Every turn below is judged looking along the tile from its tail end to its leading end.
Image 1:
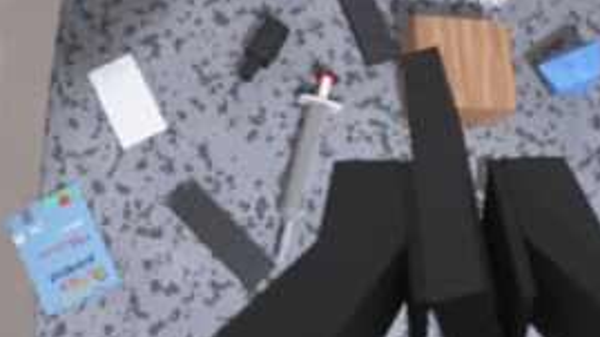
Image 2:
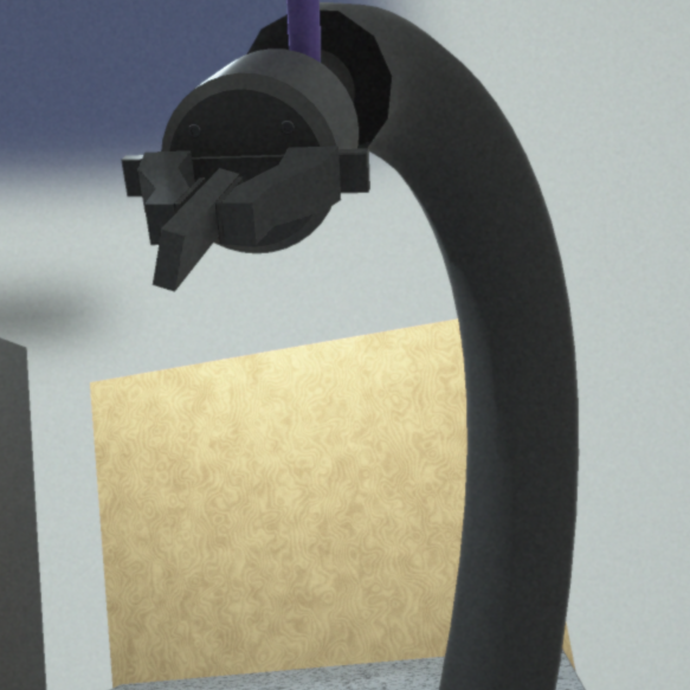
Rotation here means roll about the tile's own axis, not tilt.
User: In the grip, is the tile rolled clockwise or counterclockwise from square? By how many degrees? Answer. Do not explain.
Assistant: counterclockwise, 17.6 degrees
